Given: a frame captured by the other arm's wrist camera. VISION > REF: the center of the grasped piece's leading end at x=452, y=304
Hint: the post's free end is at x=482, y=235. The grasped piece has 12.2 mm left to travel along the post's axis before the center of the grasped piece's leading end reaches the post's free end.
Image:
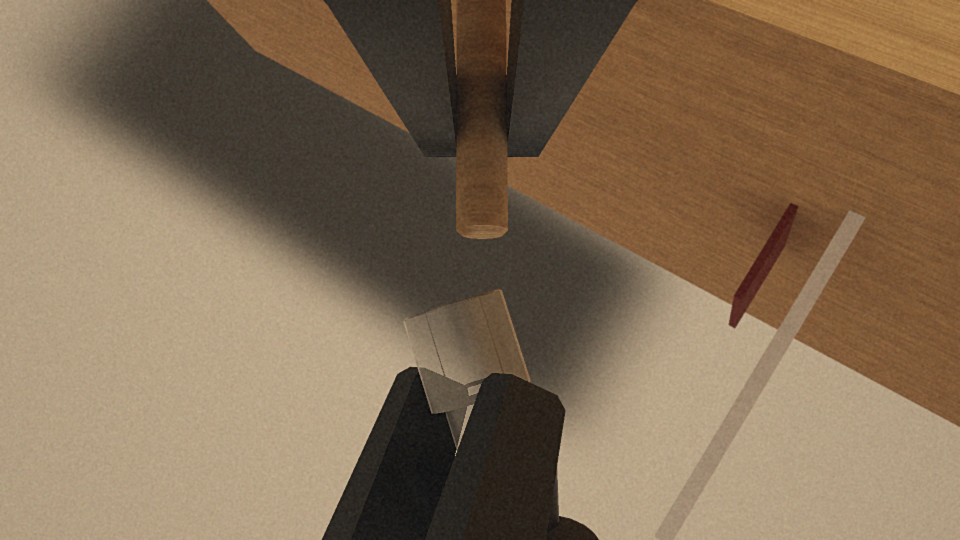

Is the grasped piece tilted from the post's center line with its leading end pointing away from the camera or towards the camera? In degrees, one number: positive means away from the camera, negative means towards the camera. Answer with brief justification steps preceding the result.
If it were straight, the grasped piece would be seen about 85° from end-on
It's seen about 88° from end-on
Its back end leans 88 - 85 = 3° away from the camera, so its leading end points towards the camera
=> -3
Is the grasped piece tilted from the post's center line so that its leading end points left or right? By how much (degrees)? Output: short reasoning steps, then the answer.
Leading end at x=452, y=304
10 mm back along its center line: x=470, y=362
If it were straight, that would be at x=452, y=365
The difference has a component of 18.4 px right
At about 6.15 px/mm, that's 18.4 / 6.15 = 3.0 mm
Its back end leans asin(3.0 / 10) = 17° that way, so its leading end points left
=> left, 17°
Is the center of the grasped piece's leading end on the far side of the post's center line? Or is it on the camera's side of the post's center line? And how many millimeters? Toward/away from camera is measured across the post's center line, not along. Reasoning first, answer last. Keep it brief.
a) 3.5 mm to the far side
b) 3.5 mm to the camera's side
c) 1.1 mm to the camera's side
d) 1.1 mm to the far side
Leading end at x=452, y=304, post at x=482, y=235
Gap along the axis ≈ 12.2 mm
Pushed straight on, it lands at x=452, y=231
Its miss has a component of 3.9 px towards the camera
Scale that way ≈ 1.12 px/mm
Offset = 3.9 / 1.12 = 3.5 mm
=> b
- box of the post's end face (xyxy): [461, 231, 502, 238]
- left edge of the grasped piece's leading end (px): x=402, y=319
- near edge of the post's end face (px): x=482, y=231
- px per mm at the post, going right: 5.9
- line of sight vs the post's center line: 79°
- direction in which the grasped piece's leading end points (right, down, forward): [-0.30, -0.95, 0.07]
